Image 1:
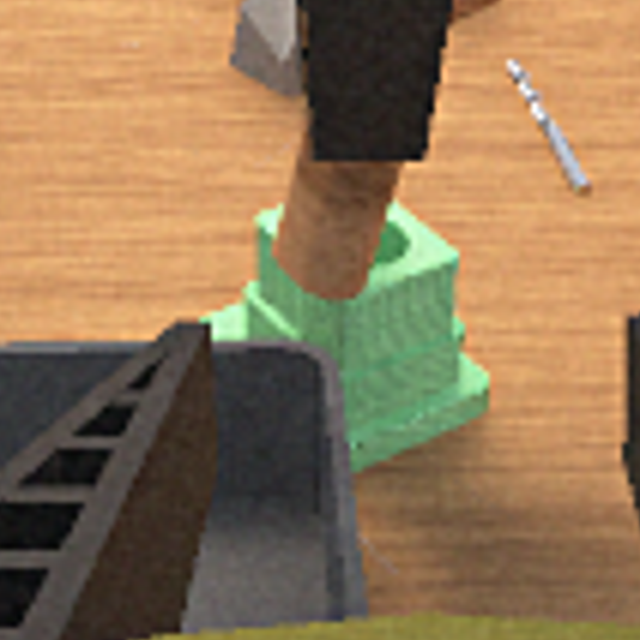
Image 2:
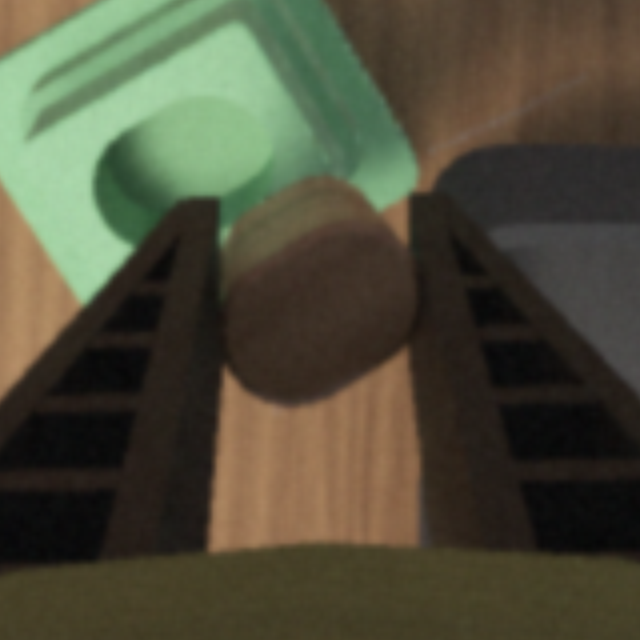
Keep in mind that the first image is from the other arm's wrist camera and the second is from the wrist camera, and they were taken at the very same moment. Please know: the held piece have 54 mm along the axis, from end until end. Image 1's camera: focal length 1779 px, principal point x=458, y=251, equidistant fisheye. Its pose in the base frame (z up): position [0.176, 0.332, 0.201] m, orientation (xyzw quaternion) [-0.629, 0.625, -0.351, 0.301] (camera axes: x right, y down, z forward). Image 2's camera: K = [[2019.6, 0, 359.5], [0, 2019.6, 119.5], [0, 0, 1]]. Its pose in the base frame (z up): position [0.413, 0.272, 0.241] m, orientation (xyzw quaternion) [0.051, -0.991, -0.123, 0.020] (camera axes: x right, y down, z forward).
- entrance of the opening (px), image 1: x=355, y=234
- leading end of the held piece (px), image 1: x=317, y=269
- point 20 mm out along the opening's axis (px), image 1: x=360, y=132
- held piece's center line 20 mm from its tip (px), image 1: x=346, y=169
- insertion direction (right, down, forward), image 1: [-0.06, 0.82, 0.57]
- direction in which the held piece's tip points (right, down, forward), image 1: [-0.27, 0.78, 0.56]
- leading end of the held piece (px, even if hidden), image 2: x=300, y=245
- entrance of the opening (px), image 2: x=183, y=175
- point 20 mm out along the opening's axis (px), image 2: x=170, y=231
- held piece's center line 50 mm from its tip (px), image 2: x=320, y=308
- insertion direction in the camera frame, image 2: [-0.03, -0.25, 0.97]
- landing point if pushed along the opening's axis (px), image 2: x=300, y=240
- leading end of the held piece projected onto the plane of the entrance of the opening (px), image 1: x=317, y=279

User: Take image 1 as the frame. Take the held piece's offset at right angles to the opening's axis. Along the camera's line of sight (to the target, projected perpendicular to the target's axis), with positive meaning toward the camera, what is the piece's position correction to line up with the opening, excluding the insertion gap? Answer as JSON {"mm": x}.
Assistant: {"mm": -13}

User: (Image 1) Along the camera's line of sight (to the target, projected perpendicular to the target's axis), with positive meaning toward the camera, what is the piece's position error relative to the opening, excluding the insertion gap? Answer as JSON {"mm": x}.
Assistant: {"mm": 13}

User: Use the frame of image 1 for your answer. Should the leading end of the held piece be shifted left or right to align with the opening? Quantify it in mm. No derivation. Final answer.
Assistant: right, 6 mm

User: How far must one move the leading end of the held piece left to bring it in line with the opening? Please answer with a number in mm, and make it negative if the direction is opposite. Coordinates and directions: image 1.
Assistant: -6

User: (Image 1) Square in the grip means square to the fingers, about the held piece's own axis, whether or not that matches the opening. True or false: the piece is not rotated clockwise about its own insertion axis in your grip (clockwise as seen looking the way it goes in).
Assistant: True

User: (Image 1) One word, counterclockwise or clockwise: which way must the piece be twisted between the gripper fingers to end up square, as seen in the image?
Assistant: clockwise

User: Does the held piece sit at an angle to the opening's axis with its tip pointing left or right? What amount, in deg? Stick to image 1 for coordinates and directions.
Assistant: left, 12 degrees

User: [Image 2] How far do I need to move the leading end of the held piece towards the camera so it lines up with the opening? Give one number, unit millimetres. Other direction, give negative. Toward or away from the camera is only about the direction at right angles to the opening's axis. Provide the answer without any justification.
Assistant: 6
